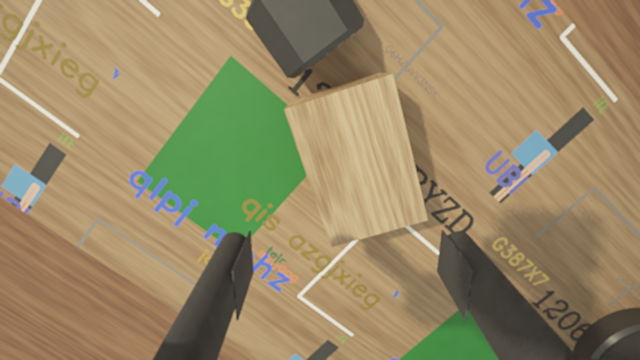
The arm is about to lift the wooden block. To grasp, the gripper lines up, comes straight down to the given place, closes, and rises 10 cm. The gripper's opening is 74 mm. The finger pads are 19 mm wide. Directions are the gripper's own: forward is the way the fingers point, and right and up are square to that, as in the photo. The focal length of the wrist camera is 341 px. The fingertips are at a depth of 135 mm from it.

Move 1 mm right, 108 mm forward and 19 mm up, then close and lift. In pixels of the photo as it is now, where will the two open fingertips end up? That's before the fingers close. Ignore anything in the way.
(281, 146) and (390, 145)

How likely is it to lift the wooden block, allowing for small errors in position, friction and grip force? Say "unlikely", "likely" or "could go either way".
unlikely
